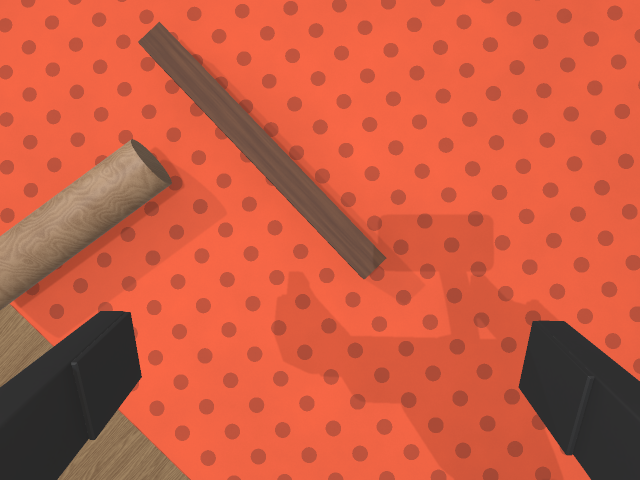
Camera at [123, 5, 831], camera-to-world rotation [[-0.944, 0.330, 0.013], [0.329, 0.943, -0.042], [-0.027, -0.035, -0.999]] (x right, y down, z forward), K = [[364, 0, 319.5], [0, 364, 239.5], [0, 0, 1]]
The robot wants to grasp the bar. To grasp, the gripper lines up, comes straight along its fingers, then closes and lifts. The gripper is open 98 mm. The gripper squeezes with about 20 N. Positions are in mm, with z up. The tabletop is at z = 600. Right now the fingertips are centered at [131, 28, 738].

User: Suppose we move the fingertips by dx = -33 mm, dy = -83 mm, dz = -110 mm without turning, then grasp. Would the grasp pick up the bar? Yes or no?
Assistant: No

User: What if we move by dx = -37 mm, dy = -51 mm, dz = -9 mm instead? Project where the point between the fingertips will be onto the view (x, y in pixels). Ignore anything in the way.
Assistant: [393, 125]

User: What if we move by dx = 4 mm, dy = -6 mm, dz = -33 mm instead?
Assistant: [312, 312]
